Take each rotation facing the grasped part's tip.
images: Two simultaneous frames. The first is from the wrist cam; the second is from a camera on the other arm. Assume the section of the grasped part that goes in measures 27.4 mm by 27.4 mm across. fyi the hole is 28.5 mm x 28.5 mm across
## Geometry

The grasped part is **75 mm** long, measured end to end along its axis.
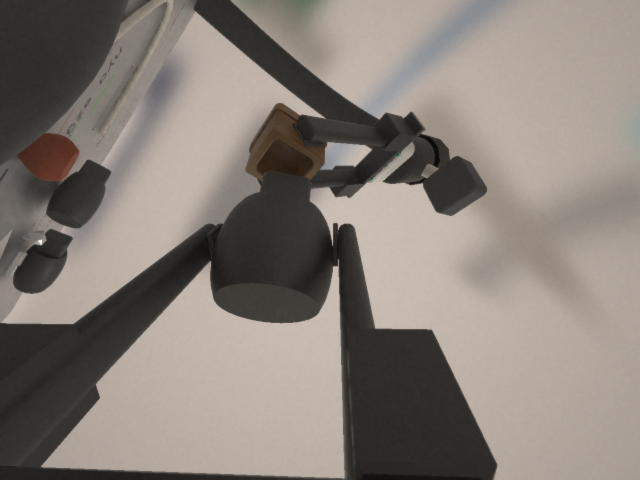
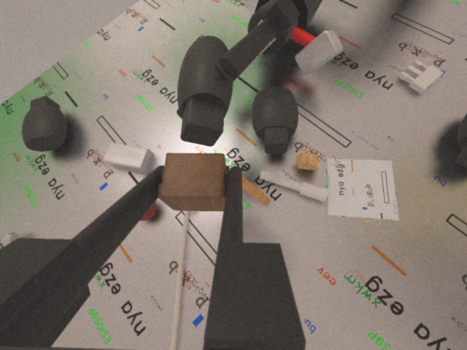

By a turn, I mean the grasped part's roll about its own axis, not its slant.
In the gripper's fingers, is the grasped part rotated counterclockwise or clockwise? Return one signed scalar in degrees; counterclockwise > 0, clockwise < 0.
14
